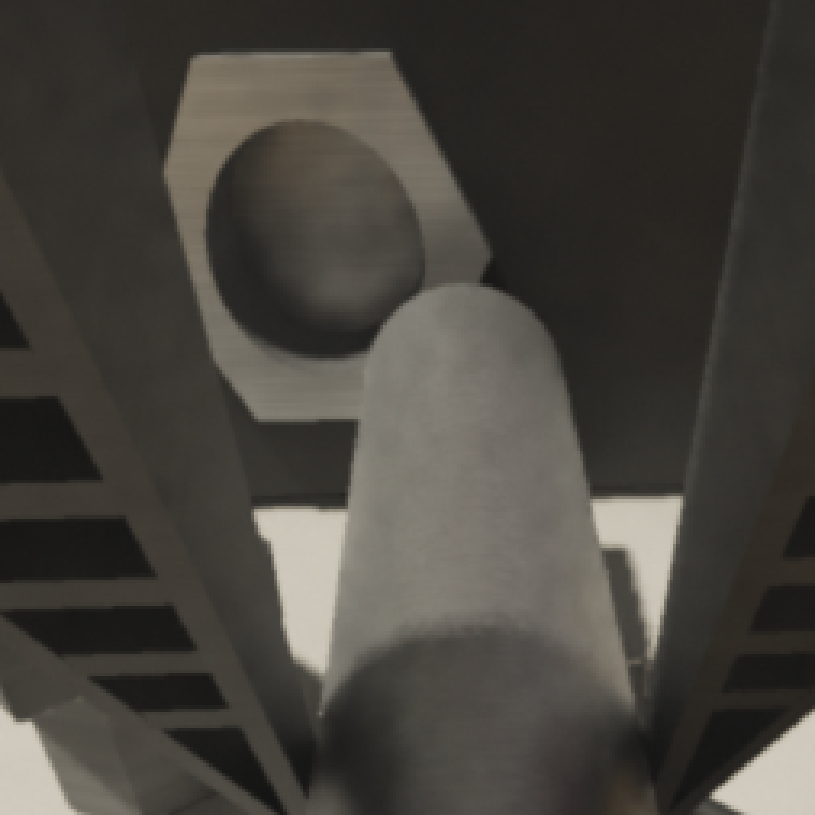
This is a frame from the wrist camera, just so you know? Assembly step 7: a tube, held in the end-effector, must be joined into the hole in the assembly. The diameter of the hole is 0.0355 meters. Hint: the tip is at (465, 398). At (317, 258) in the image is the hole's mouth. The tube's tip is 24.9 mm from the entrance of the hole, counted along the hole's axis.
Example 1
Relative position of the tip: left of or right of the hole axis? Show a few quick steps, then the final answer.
Tip at (465, 398), hole at (317, 258)
Gap along the axis ≈ 24.9 mm
Pushed straight in, it lands at (463, 350)
Its miss has a component of 138.8 px right
Scale that way ≈ 5.92 px/mm
Offset = 138.8 / 5.92 = 23.4 mm
=> Right
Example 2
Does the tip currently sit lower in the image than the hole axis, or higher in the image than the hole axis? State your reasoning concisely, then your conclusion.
Tip at (465, 398), hole at (317, 258)
Gap along the axis ≈ 24.9 mm
Pushed straight in, it lands at (463, 350)
Its miss has a component of 93.9 px down in the image
Scale that way ≈ 6.79 px/mm
Offset = 93.9 / 6.79 = 13.8 mm
=> Lower
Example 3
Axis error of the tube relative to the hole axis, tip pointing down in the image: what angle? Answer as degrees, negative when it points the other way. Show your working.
Tip at (465, 398)
50 mm back along its center line: (471, 561)
If it were straight, that would be at (471, 539)
The difference has a component of 22.8 px down in the image
At about 7.94 px/mm, that's 22.8 / 7.94 = 2.9 mm
Its rear end leans asin(2.9 / 50) = 3° that way, so its tip points up in the image
=> -3
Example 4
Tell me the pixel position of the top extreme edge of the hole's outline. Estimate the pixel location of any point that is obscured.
(299, 119)
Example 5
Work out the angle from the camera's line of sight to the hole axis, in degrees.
13 deg
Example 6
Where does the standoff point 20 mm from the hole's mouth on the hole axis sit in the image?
(304, 290)
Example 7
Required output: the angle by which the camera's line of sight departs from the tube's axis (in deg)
21 deg
